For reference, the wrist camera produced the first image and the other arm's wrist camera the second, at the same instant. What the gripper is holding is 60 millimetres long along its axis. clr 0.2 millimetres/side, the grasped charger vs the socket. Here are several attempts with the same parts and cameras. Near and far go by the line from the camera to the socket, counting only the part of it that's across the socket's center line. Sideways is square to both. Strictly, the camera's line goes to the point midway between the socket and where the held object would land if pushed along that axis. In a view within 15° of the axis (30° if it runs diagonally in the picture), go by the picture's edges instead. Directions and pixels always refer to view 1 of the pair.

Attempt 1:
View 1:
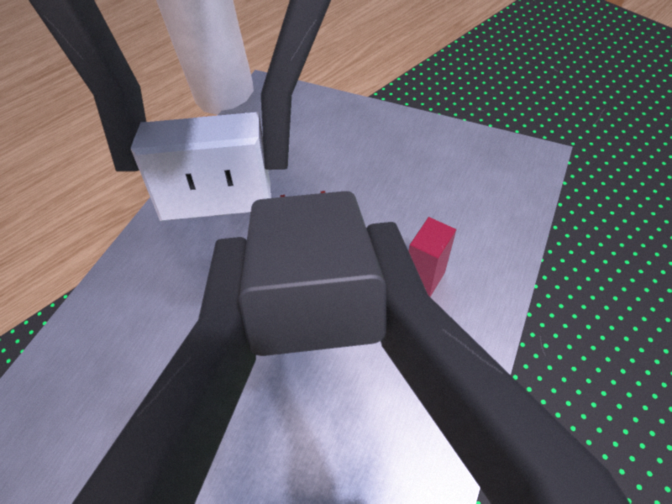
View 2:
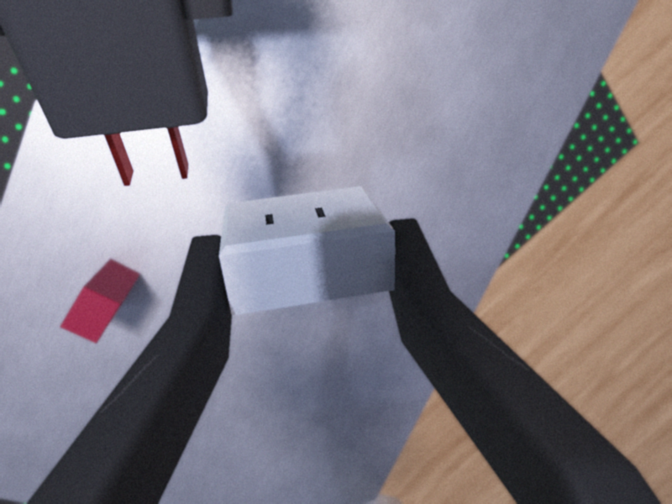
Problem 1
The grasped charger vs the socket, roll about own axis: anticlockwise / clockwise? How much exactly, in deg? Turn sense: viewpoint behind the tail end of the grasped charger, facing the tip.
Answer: 0 degrees
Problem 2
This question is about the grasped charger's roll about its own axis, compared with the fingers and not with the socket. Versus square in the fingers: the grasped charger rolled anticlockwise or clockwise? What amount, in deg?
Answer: 0 degrees
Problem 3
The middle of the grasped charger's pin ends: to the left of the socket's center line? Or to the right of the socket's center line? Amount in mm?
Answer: right, 30.2 mm
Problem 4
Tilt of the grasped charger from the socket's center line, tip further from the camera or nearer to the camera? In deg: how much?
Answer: further, 15 degrees
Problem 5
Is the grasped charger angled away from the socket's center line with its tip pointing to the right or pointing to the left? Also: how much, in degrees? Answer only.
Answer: right, 2 degrees
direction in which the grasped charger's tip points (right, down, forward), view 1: [-0.09, -0.51, 0.86]

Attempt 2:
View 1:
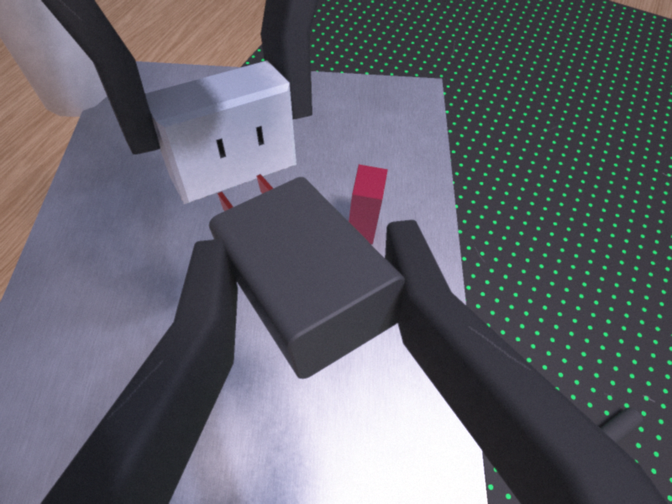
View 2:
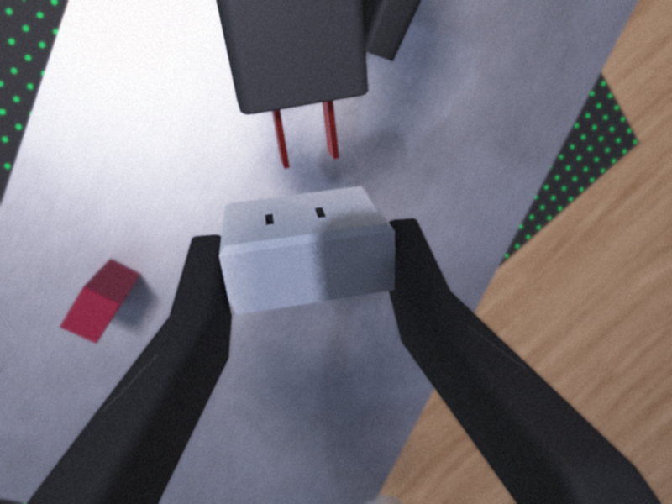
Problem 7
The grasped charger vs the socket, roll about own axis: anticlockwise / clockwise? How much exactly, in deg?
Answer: anticlockwise, 4 degrees
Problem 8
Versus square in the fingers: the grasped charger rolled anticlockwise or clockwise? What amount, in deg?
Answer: anticlockwise, 4 degrees
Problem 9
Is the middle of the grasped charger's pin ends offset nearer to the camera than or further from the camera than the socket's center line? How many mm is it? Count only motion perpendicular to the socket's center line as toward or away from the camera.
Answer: further, 6.2 mm
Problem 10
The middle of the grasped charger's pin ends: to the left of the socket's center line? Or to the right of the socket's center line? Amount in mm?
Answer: left, 8.3 mm
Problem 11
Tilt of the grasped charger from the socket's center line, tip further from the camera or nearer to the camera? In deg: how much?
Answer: further, 2 degrees
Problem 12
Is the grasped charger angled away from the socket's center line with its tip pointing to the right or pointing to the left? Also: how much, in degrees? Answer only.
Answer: left, 3 degrees
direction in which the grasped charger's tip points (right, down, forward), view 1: [-0.52, -0.60, 0.61]

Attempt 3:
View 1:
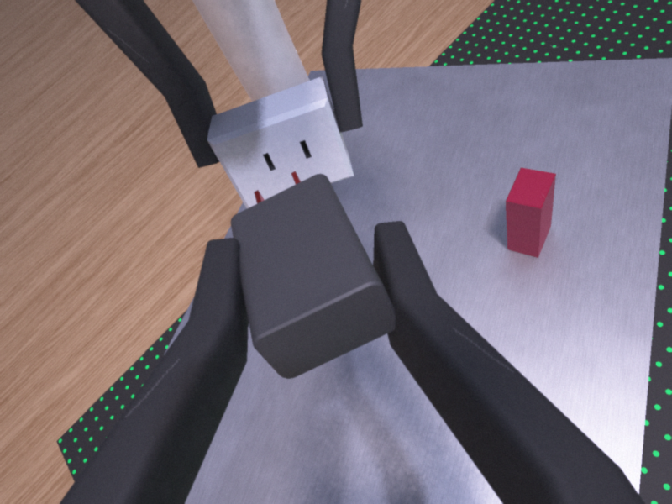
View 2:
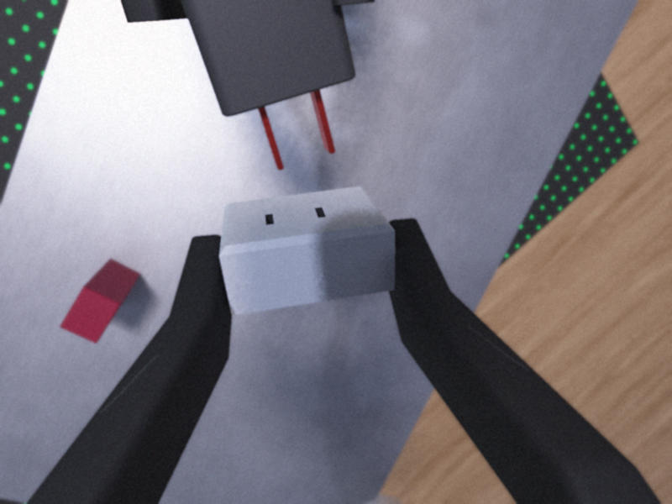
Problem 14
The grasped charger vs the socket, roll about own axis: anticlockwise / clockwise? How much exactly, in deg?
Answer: anticlockwise, 3 degrees
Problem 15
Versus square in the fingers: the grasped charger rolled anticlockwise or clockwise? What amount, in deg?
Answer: anticlockwise, 19 degrees
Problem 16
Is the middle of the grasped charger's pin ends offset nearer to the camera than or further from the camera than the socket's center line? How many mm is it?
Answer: further, 3.3 mm
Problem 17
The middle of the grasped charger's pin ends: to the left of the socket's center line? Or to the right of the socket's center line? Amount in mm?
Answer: left, 3.3 mm
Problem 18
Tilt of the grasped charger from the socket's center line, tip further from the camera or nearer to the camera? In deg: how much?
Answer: further, 3 degrees
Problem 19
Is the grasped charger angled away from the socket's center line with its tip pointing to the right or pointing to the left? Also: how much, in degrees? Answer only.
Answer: left, 9 degrees
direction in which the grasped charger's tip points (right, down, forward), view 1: [-0.26, -0.63, 0.73]

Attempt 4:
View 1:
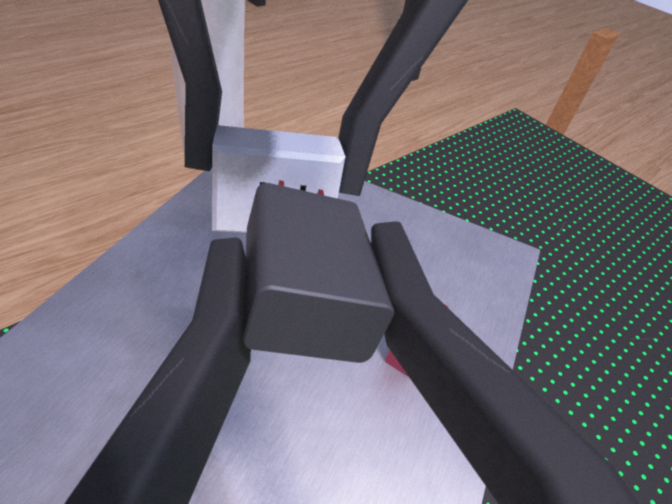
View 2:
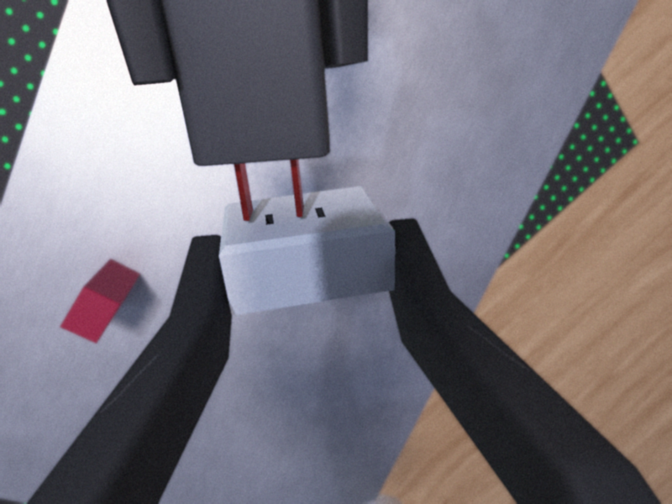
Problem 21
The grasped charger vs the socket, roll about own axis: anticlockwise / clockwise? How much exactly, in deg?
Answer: clockwise, 9 degrees
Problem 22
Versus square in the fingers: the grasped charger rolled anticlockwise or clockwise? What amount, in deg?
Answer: clockwise, 21 degrees
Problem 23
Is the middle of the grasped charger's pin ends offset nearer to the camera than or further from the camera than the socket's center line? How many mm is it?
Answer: nearer, 0.2 mm
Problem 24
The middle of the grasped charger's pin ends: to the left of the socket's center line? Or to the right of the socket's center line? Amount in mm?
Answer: right, 5.1 mm
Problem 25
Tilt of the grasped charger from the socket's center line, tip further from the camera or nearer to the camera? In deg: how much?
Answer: 0 degrees
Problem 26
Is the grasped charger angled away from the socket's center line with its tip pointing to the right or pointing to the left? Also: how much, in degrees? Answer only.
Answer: 0 degrees
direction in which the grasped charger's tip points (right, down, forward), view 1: [-0.13, -0.58, 0.80]
